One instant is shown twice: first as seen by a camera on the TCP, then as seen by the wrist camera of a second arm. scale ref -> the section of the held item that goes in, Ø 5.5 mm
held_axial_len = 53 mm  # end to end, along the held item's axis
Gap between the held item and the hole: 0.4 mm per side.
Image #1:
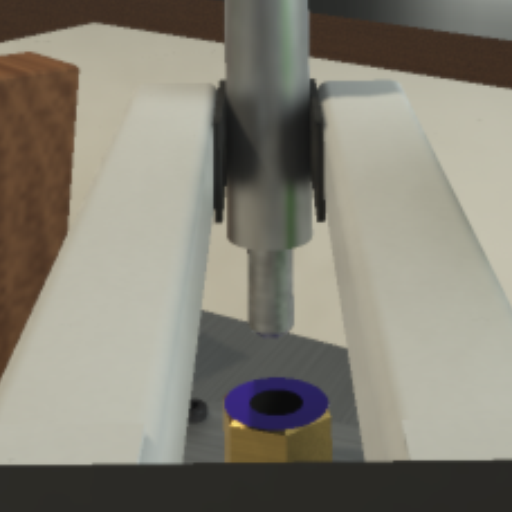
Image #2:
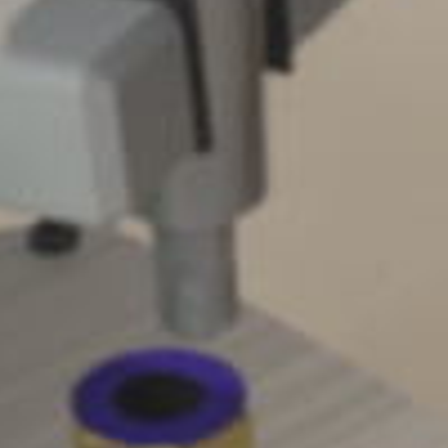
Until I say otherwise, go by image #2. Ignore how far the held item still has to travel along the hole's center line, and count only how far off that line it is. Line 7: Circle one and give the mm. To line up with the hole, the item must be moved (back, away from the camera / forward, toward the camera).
Back, away from the camera, 1 mm

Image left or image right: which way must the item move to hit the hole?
Image left

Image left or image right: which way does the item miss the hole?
Image right

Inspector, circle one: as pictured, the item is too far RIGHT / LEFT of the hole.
Right
